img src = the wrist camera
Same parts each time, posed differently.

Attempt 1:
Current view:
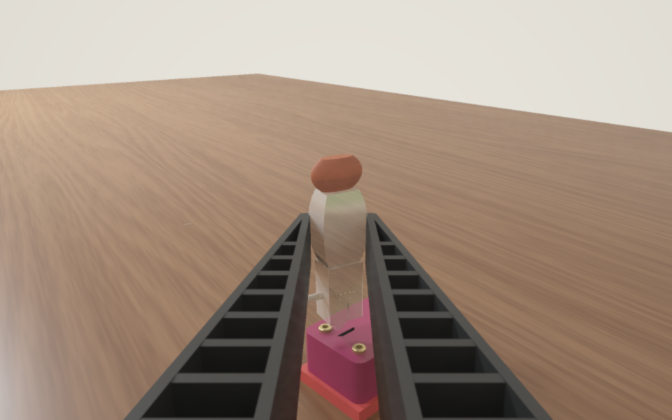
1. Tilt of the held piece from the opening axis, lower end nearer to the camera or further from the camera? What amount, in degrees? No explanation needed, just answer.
0 degrees
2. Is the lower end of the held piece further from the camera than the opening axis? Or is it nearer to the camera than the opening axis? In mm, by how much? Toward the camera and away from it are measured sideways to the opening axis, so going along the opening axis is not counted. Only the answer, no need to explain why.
Nearer, 2.2 mm
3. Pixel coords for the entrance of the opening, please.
(347, 332)
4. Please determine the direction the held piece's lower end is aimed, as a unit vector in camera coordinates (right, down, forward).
[0.02, 0.94, 0.34]

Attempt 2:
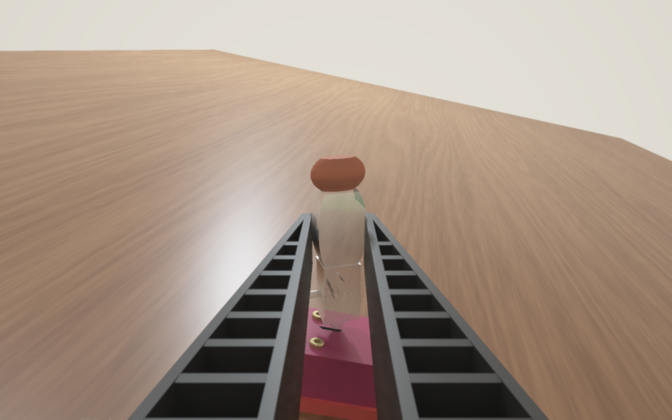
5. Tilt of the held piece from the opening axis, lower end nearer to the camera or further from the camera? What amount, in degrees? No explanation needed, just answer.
Further, 2 degrees
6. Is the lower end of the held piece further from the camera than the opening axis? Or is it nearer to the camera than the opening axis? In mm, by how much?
Further, 0.7 mm
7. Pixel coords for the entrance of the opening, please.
(330, 329)
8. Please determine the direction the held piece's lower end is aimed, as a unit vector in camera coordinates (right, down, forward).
[0.00, 0.94, 0.34]

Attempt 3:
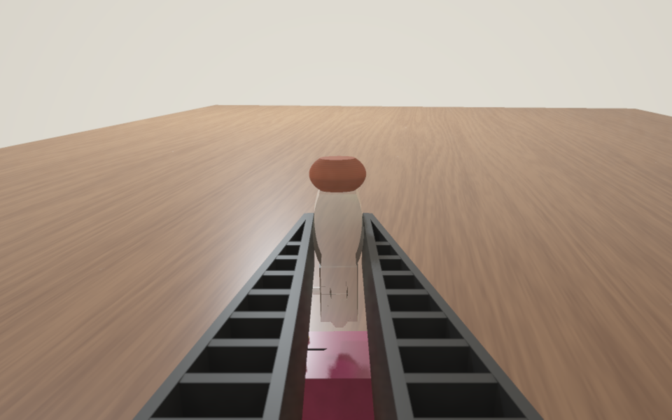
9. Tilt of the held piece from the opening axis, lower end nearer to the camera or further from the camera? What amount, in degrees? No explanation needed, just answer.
Further, 5 degrees
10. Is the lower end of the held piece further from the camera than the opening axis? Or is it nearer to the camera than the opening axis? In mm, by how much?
Further, 5.7 mm
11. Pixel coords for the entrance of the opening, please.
(315, 349)
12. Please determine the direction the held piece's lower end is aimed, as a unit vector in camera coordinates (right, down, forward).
[0.01, 0.93, 0.37]

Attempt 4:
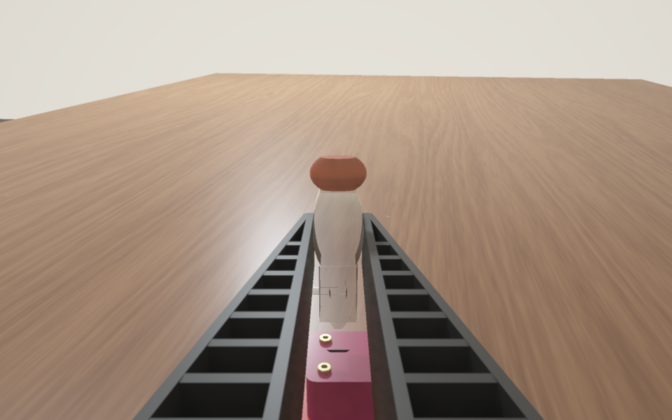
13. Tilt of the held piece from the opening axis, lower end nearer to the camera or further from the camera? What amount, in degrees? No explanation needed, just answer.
0 degrees
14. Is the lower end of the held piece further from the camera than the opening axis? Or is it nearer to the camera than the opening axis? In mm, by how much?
0.0 mm
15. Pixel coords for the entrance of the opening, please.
(338, 350)
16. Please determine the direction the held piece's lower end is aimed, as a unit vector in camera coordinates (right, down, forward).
[0.00, 0.94, 0.34]

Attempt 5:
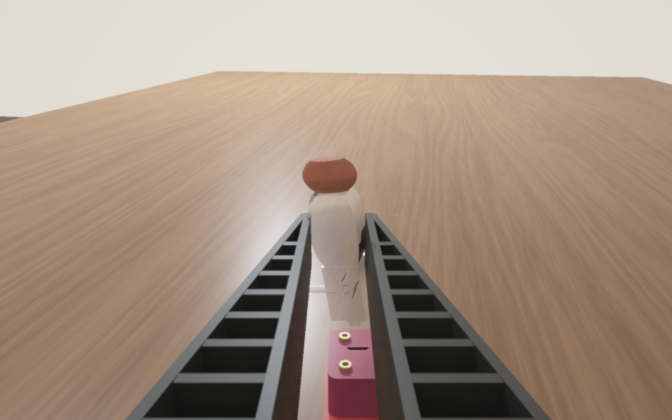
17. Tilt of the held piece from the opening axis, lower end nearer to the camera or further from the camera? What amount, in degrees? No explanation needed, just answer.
Further, 2 degrees
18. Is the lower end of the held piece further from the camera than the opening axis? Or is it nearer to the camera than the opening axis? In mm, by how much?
Nearer, 2.4 mm
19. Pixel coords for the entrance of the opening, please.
(357, 348)
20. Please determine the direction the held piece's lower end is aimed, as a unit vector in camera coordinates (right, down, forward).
[0.15, 0.92, 0.37]

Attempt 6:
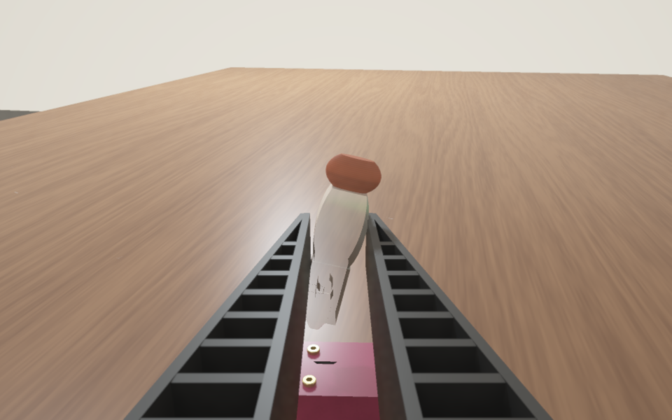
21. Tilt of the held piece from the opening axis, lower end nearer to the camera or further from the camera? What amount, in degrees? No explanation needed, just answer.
Nearer, 4 degrees
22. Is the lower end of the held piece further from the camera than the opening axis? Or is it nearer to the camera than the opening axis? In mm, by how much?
Further, 1.8 mm
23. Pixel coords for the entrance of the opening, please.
(325, 362)
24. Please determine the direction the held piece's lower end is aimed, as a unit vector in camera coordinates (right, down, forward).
[-0.24, 0.93, 0.27]

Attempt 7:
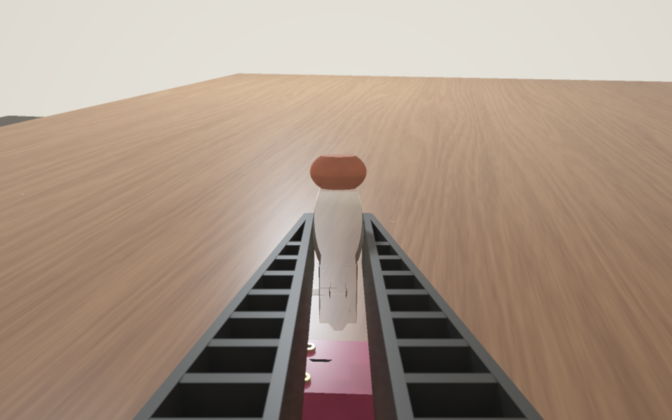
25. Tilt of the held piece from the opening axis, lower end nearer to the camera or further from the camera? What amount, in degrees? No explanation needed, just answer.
Nearer, 3 degrees
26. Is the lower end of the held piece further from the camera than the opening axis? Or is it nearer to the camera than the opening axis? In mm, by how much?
Further, 1.3 mm
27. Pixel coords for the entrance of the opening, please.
(320, 360)
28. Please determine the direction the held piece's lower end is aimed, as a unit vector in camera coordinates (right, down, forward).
[0.00, 0.95, 0.30]

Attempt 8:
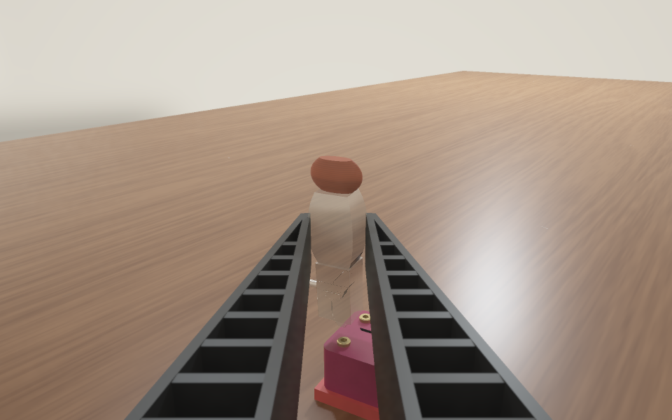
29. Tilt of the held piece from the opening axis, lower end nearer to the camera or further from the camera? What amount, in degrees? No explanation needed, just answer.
Further, 3 degrees
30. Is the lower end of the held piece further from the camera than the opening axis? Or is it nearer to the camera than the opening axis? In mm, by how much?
Nearer, 1.7 mm
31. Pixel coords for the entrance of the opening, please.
(369, 331)
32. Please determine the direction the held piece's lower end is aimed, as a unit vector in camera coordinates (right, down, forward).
[0.03, 0.92, 0.38]
